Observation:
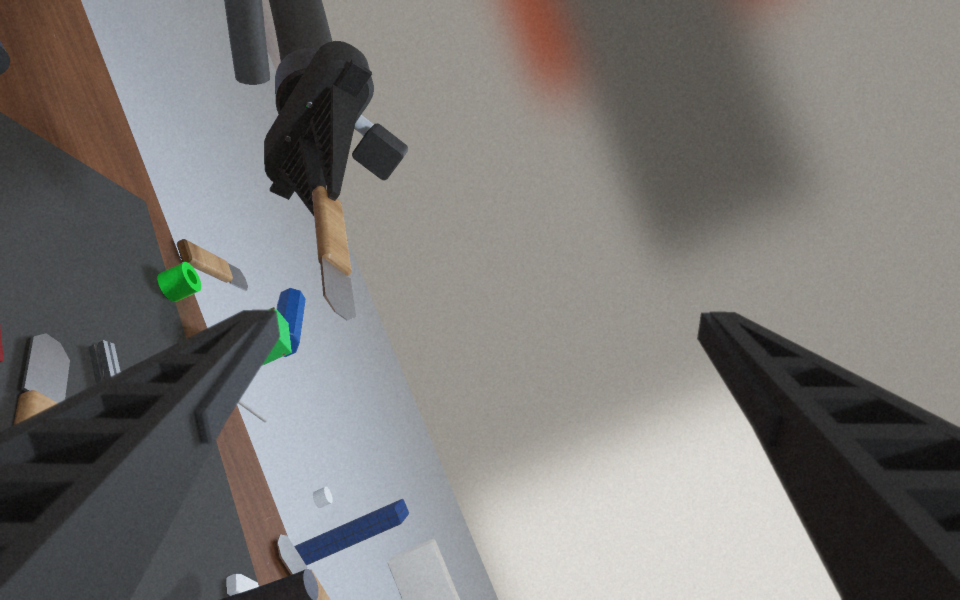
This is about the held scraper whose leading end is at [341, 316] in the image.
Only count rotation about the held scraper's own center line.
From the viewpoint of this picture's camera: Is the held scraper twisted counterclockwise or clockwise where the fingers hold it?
clockwise

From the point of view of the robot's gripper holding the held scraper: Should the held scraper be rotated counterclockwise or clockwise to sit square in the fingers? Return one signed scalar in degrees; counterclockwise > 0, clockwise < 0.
-16
